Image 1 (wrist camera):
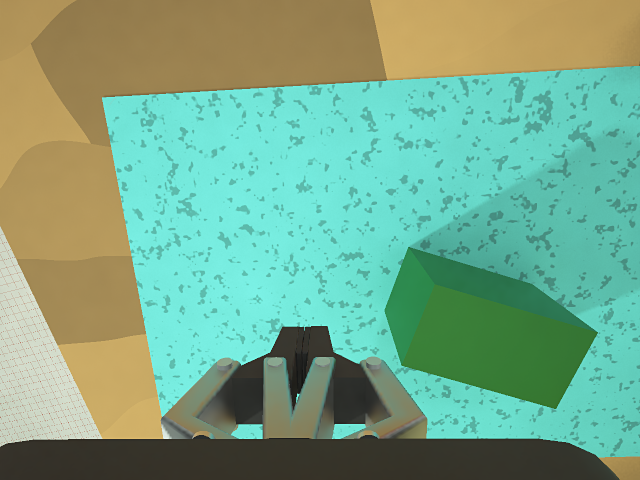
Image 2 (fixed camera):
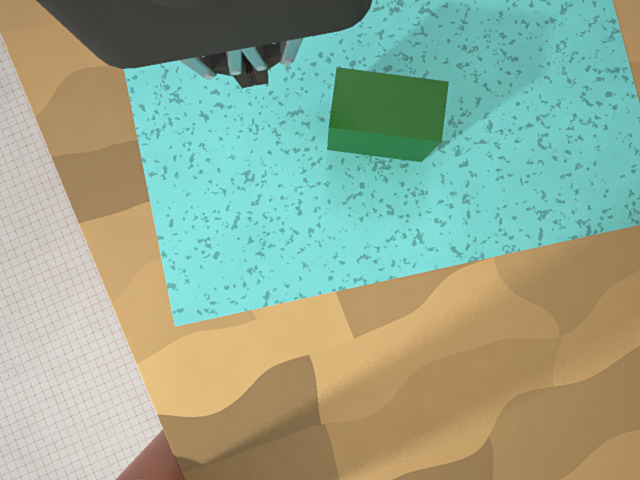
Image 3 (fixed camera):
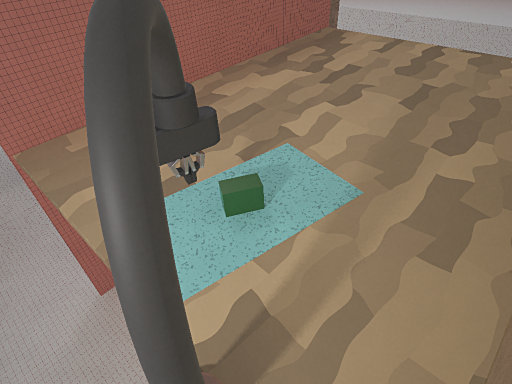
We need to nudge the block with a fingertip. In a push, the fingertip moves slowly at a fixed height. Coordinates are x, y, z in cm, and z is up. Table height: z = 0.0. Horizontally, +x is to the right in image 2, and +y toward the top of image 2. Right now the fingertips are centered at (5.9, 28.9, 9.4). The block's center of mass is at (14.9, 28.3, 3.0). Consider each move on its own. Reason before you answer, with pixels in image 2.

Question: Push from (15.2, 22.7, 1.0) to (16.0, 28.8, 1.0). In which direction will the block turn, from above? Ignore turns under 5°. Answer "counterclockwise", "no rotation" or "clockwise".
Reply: Center of mass: (382, 118)
Path: (383, 195) to (392, 120)
Looking along the push, its line passes 1.1 cm right of the center of mass.
Pushing on the right turns it counterclockwise.
Answer: counterclockwise

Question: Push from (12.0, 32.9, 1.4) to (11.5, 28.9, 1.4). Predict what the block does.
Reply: Center of mass: (382, 118)
Path: (343, 69) to (337, 118)
Looking along the push, its line passes 3.5 cm right of the center of mass.
Pushing on the right turns it counterclockwise.
Answer: It slides, and turns counterclockwise by about 30° (seen from above).

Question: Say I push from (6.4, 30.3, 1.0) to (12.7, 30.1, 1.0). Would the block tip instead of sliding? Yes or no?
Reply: Center of mass: (382, 118)
Path: (275, 102) to (352, 105)
The push is 1.0 cm up, and the edge of the base is 4.0 cm past the center of mass.
Tipping takes table friction over about 4.0, and most tables have less.
Answer: No

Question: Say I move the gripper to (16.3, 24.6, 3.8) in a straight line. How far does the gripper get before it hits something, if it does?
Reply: Path of the gripper's tip: (252, 73) to (403, 163)
Height above the table: 9.4 cm to 3.8 cm
After 7.7 cm, a finger hits the block at (351, 130).
Answer: About 7.7 cm

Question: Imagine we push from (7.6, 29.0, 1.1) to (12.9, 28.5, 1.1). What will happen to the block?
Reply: Center of mass: (382, 118)
Path: (289, 118) to (355, 124)
The line of the push goes through the center of mass.
That leaves almost no lever to turn it.
Answer: It slides along with almost no turn.

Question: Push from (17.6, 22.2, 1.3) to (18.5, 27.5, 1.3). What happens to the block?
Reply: Center of mass: (382, 118)
Path: (413, 200) to (423, 135)
Looking along the push, its line passes 3.6 cm right of the center of mass.
Pushing on the right turns it counterclockwise.
Answer: It slides, and turns counterclockwise by about 30° (seen from above).

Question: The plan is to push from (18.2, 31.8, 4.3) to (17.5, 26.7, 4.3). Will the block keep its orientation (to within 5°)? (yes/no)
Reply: Center of mass: (382, 118)
Path: (428, 66) to (420, 133)
Looking along the push, its line passes 2.8 cm left of the center of mass.
Pushing on the left turns it clockwise.
Answer: no

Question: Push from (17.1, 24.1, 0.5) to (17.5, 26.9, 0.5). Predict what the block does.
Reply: Center of mass: (382, 118)
Path: (405, 179) to (409, 146)
Looking along the push, its line passes 2.8 cm right of the center of mass.
Pushing on the right turns it counterclockwise.
Answer: It slides, and turns counterclockwise by about 20° (seen from above).
